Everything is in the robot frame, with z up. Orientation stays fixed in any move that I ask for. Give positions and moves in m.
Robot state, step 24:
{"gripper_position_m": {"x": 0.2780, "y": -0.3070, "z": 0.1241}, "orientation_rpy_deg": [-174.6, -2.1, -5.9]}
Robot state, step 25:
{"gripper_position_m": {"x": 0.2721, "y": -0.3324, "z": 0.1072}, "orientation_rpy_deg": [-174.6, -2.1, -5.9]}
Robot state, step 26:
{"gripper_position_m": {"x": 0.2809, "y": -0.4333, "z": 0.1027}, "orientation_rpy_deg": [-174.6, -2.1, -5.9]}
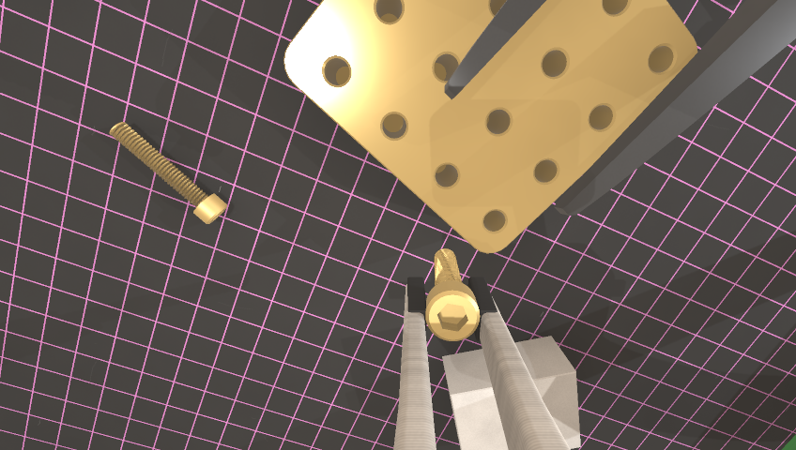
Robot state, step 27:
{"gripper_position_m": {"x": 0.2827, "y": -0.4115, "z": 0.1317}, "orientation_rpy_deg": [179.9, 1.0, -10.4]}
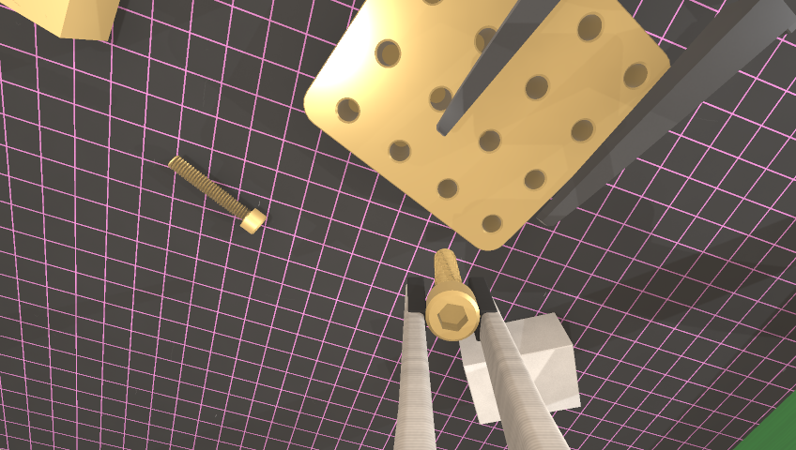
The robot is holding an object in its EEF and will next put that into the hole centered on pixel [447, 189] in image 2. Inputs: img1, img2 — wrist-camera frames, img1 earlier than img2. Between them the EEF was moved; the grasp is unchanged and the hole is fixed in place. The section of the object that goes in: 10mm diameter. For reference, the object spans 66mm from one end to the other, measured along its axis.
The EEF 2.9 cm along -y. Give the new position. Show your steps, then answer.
Now at {"x": 0.2827, "y": -0.4115, "z": 0.1317}
Move by {"x": 0.0000, "y": -0.0290, "z": 0.0000}
x: 0.2827 + 0.0000 = 0.2827
y: -0.4115 - 0.0290 = -0.4405
z: 0.1317 + 0.0000 = 0.1317
Answer: {"x": 0.2827, "y": -0.4405, "z": 0.1317}
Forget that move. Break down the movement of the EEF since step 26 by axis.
{"x": 0.0018, "y": 0.0218, "z": 0.0290}
